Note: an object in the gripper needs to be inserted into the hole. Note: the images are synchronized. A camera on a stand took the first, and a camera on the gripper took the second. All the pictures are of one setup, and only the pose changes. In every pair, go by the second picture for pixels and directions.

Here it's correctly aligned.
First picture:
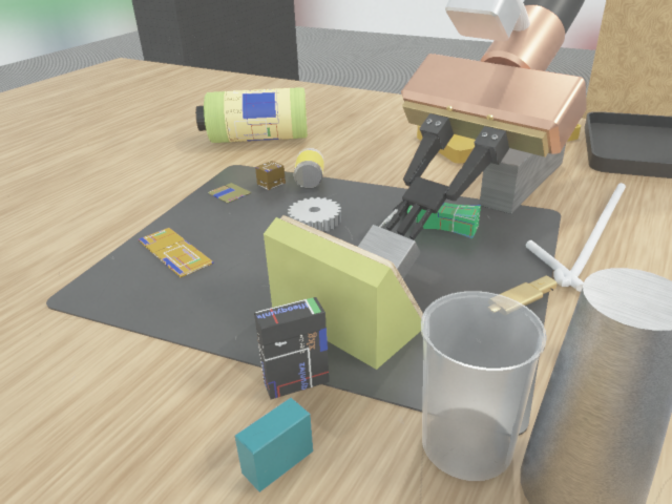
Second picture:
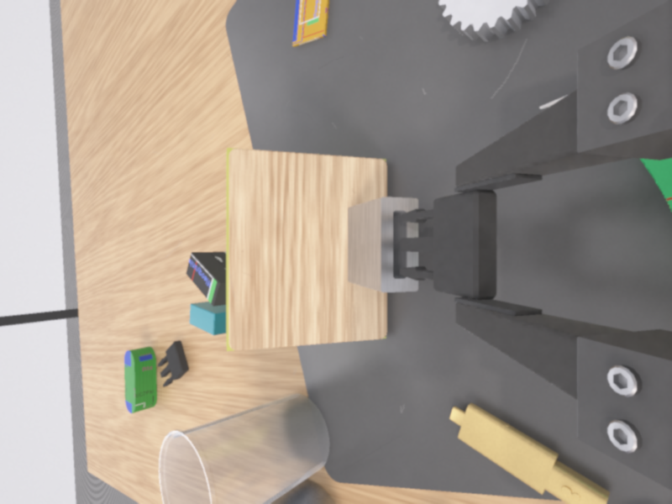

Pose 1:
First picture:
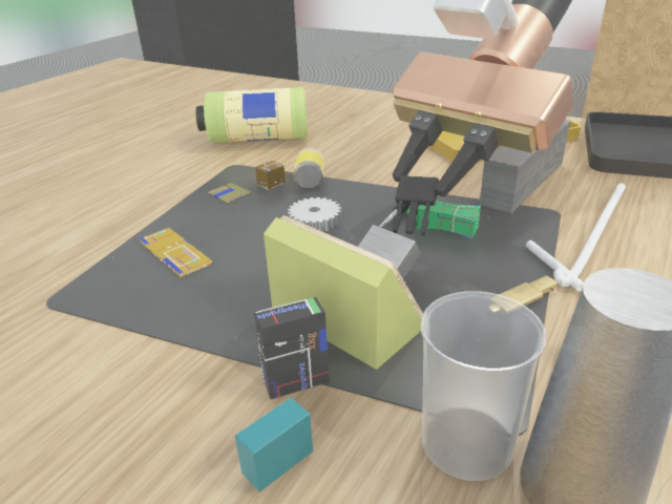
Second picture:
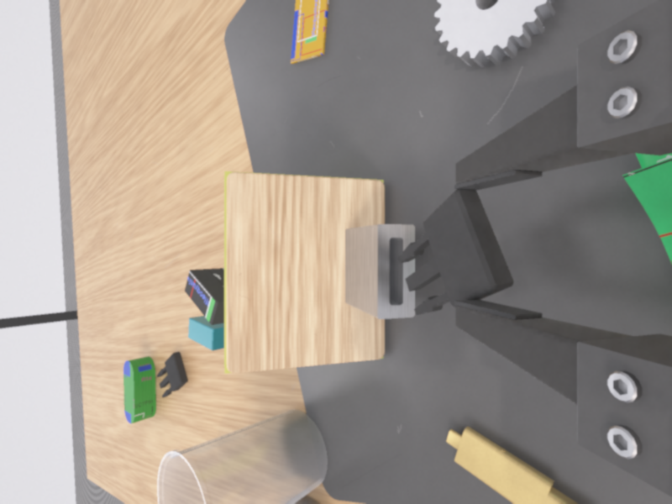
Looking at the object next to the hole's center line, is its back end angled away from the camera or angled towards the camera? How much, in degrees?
towards, 6 degrees
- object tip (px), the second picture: (411, 284)
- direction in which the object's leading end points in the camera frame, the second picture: [-0.24, 0.37, 0.89]
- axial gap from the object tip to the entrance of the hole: 9 mm

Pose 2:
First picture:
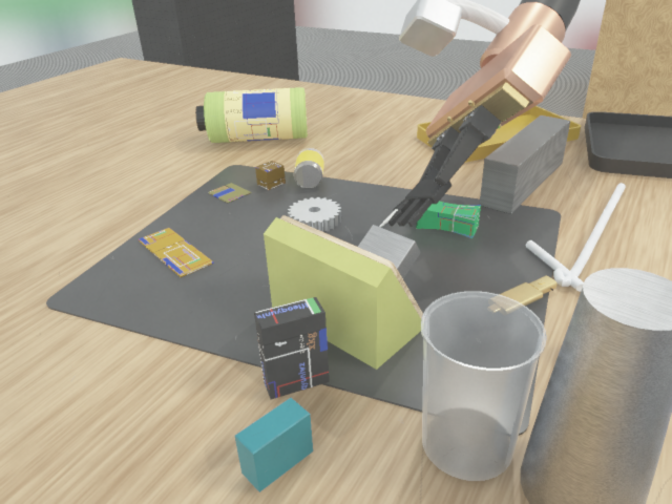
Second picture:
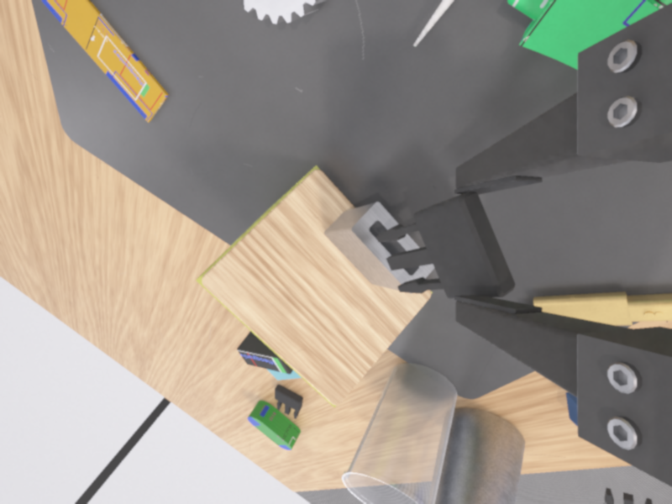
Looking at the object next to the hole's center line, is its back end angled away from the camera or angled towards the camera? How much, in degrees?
away, 8 degrees
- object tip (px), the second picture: (392, 262)
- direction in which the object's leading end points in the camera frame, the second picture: [-0.43, 0.15, 0.89]
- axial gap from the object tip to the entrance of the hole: 8 mm

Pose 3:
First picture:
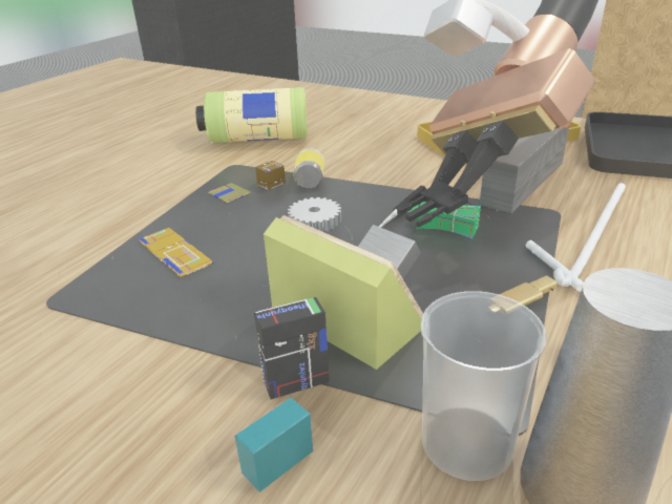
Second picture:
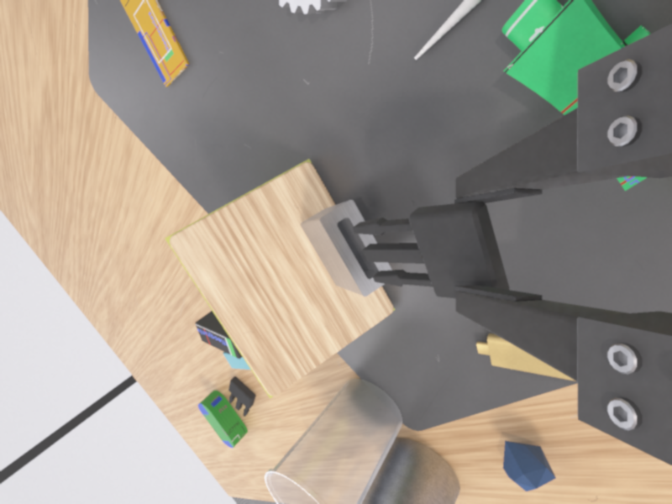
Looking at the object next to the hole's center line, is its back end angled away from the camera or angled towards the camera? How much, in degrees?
away, 25 degrees
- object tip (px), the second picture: (367, 252)
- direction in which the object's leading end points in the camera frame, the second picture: [-0.67, 0.01, 0.74]
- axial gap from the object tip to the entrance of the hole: 17 mm
